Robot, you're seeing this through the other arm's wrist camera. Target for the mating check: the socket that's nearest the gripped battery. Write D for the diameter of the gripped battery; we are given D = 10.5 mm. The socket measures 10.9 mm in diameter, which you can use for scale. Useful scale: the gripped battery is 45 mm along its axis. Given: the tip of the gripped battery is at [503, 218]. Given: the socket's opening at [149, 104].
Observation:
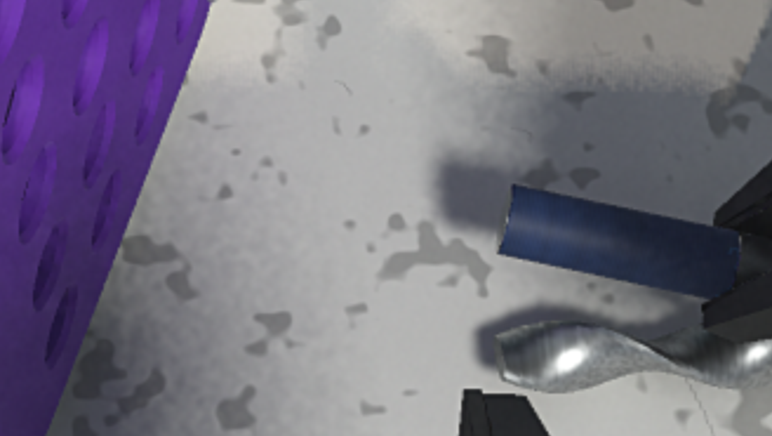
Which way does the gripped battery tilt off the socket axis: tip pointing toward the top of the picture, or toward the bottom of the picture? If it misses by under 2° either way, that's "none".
Down

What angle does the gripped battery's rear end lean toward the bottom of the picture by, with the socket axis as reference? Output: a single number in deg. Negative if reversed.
-3

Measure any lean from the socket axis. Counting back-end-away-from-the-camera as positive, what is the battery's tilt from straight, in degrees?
5 degrees

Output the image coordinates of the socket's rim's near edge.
[142, 102]

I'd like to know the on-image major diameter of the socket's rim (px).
73 px

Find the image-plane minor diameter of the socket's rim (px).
14 px

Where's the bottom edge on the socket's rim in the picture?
[139, 140]

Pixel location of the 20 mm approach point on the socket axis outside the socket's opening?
[278, 140]

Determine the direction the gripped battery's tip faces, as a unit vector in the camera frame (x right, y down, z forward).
[-0.98, -0.21, 0.06]

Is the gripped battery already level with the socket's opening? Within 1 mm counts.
No

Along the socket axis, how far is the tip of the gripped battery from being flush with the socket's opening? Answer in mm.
54.4 mm

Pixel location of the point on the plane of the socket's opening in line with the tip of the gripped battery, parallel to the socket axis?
[148, 120]
